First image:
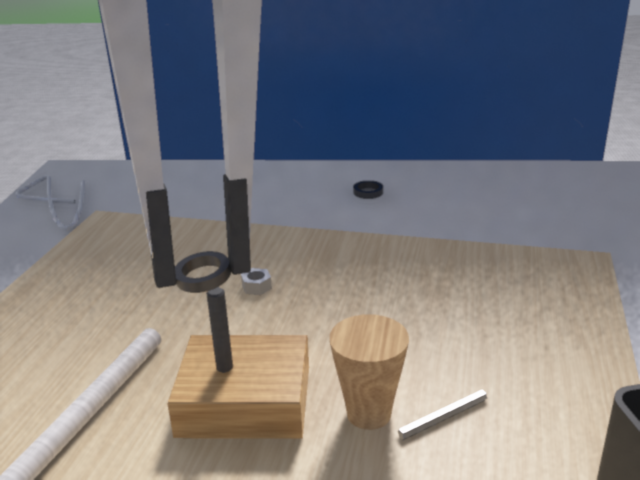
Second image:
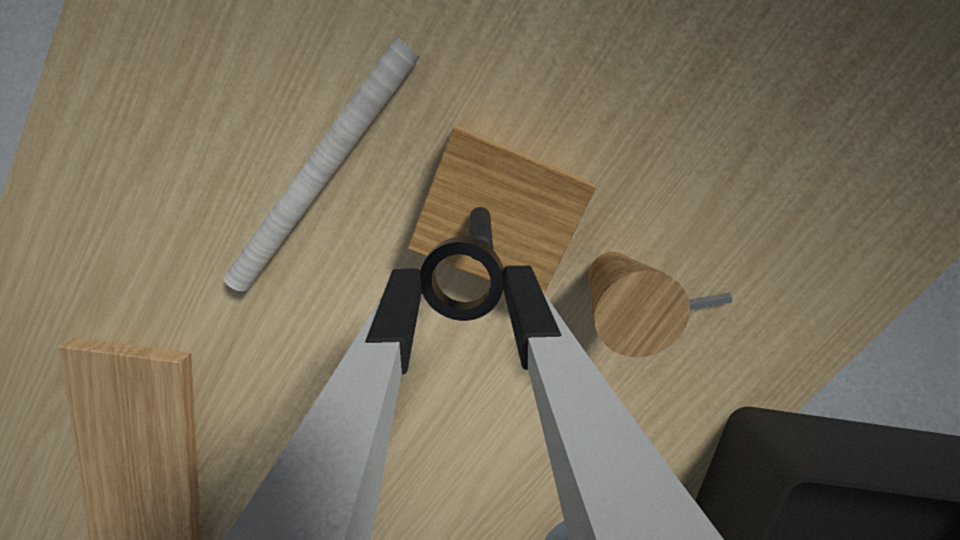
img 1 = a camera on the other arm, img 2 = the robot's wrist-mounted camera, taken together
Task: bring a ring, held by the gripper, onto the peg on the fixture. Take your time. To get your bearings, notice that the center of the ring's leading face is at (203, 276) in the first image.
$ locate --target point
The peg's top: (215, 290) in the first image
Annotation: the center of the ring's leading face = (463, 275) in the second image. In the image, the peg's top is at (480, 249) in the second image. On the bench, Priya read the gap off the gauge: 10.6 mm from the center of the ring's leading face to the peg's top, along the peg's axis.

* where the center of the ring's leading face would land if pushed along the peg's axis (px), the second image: (464, 263)
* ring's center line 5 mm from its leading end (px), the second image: (461, 282)

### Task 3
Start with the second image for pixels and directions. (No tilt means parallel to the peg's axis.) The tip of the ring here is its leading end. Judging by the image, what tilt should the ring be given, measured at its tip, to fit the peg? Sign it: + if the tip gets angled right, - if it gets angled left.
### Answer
-6°

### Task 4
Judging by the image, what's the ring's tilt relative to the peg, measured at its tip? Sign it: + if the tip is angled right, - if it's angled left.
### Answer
6°
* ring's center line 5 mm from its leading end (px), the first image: (201, 266)
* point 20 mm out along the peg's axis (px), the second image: (480, 272)
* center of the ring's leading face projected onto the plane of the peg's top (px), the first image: (206, 298)
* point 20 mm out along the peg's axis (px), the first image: (210, 250)

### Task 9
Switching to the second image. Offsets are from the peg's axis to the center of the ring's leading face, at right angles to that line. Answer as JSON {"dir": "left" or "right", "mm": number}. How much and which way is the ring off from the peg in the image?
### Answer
{"dir": "left", "mm": 4}

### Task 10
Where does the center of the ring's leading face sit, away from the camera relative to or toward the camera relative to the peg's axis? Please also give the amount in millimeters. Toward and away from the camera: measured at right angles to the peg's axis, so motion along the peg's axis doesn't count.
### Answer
5 mm away

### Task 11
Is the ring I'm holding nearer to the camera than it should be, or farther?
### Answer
It's farther than it should be.

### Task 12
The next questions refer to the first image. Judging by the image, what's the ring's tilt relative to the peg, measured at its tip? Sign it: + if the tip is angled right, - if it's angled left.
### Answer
6°

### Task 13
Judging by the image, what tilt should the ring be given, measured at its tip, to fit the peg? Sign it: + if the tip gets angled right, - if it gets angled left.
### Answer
-6°

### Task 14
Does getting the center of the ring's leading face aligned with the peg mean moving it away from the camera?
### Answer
yes

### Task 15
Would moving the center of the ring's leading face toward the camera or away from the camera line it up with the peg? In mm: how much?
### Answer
5 mm away
